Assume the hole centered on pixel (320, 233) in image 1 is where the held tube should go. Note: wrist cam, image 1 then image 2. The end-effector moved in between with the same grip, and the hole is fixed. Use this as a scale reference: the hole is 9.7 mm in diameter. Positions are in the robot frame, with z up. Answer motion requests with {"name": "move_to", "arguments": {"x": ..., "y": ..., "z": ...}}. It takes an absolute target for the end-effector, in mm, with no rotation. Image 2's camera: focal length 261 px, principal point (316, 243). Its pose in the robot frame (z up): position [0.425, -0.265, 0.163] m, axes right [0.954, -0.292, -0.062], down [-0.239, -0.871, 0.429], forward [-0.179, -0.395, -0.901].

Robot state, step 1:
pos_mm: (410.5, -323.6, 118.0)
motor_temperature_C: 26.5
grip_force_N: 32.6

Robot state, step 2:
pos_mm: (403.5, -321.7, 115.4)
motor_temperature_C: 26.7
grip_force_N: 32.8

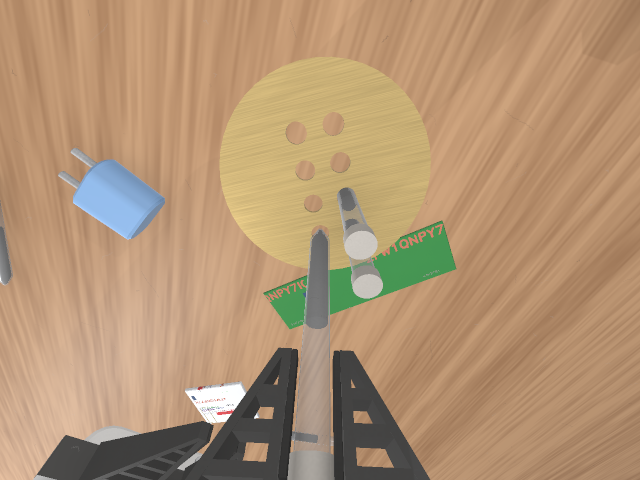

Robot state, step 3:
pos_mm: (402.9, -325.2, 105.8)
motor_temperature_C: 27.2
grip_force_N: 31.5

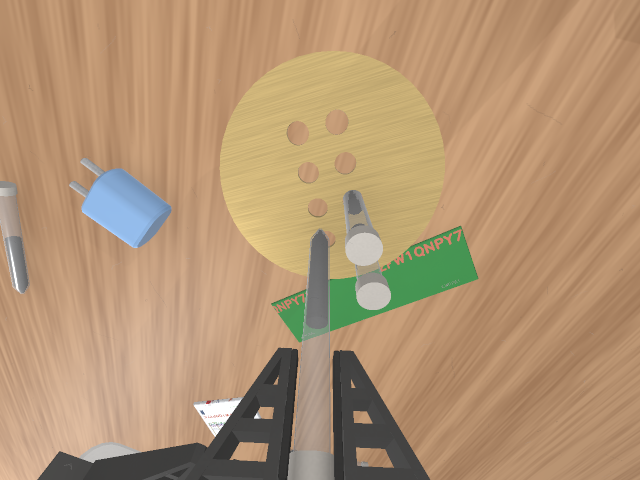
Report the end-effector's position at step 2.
(403.5, -321.7, 115.4)
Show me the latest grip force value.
31.5 N
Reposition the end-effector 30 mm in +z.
{"name": "move_to", "arguments": {"x": 402.9, "y": -325.2, "z": 135.8}}
